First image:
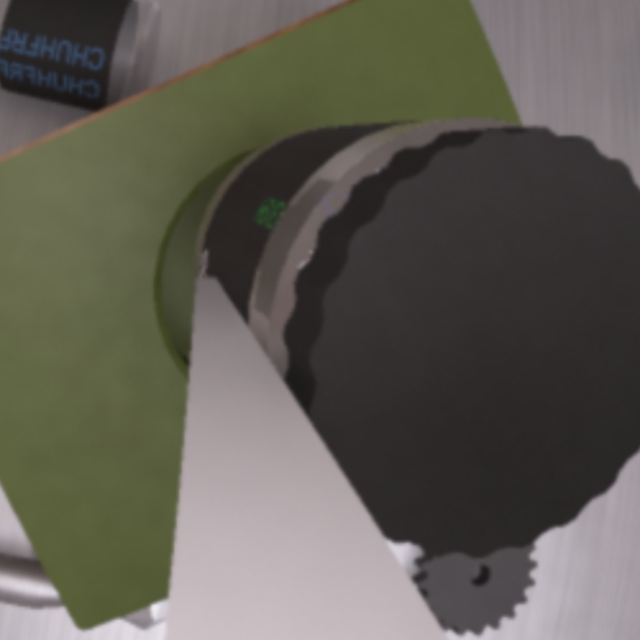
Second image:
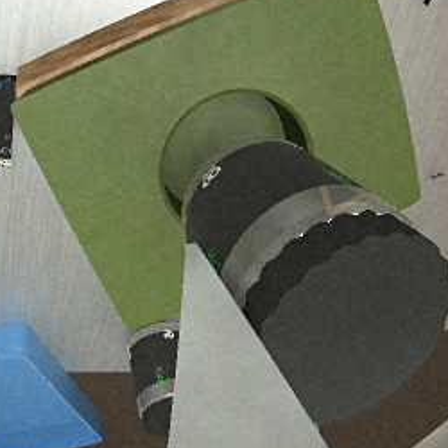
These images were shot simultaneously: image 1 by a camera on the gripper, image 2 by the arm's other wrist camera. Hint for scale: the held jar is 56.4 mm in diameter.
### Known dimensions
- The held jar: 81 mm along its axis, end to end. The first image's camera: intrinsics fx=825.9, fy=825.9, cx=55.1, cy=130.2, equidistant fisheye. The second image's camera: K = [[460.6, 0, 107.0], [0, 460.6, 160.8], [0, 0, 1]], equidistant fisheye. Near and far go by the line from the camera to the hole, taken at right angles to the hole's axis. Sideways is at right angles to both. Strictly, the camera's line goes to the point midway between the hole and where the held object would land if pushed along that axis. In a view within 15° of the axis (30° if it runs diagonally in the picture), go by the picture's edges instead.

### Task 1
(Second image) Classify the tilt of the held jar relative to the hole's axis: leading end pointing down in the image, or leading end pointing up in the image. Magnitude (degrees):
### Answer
down, 1.9°
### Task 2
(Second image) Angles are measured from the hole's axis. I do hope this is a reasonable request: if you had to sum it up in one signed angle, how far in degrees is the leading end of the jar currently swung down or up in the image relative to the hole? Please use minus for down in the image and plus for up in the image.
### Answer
-1.9°
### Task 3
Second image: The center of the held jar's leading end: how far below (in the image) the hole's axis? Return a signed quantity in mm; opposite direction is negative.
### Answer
+7.7
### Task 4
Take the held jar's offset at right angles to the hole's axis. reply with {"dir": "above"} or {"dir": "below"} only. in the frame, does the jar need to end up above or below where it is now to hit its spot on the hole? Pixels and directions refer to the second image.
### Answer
{"dir": "above"}
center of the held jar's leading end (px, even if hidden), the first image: [323, 262]
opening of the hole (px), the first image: [294, 284]
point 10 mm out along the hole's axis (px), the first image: [307, 290]
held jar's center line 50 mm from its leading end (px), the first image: [419, 307]
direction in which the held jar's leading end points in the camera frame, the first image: [0.02, 0.02, 1.00]
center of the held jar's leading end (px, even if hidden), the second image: [255, 209]
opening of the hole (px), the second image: [240, 170]
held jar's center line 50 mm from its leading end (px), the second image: [309, 276]
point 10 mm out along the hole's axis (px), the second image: [246, 178]
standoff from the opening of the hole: 22.6 mm
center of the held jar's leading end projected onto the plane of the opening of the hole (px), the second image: [239, 188]
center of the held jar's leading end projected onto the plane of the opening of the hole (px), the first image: [294, 252]
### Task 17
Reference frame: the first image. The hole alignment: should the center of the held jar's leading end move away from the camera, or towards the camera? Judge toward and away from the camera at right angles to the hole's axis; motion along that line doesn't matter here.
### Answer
away
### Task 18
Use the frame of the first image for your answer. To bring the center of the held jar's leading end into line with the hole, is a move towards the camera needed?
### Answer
no
